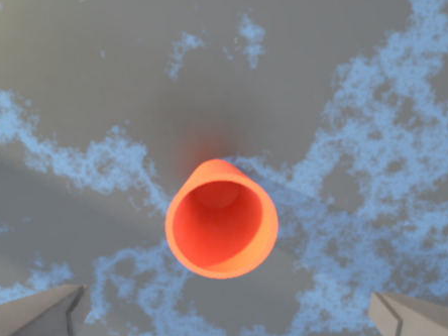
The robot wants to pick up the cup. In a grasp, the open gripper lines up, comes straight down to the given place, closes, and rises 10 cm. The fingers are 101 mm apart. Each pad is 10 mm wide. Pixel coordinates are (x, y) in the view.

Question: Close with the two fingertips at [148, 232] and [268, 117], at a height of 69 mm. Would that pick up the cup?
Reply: Yes.
